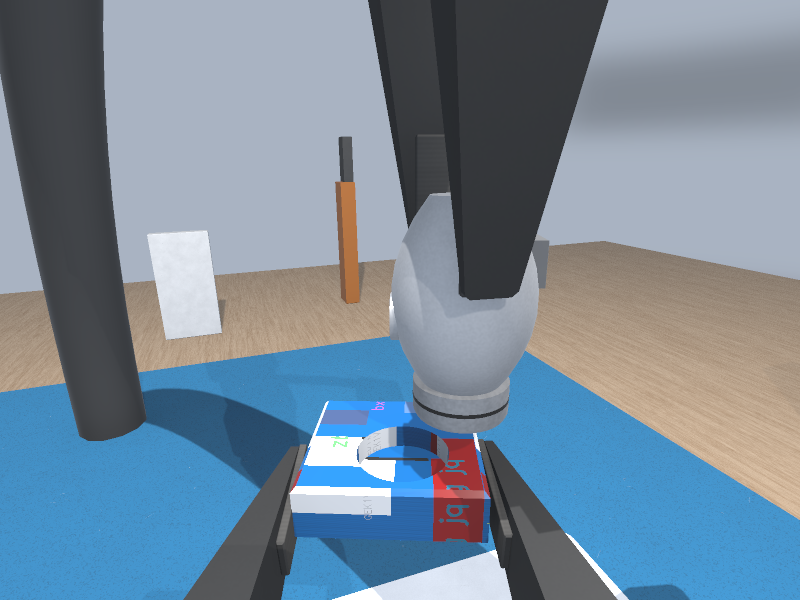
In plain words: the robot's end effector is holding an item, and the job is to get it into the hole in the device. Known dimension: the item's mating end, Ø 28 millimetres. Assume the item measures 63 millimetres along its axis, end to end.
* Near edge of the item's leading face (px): (462, 433)
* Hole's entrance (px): (402, 451)
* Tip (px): (459, 408)
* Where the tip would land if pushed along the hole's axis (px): (458, 448)
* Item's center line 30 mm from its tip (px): (462, 313)
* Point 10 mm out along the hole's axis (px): (402, 422)
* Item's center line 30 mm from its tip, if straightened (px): (462, 313)
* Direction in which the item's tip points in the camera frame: [0.01, 0.96, 0.29]

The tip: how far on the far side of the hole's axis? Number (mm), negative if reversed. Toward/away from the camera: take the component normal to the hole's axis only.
3

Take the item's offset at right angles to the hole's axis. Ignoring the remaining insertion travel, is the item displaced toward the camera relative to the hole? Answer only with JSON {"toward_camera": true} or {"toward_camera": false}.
{"toward_camera": false}
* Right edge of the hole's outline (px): (449, 453)
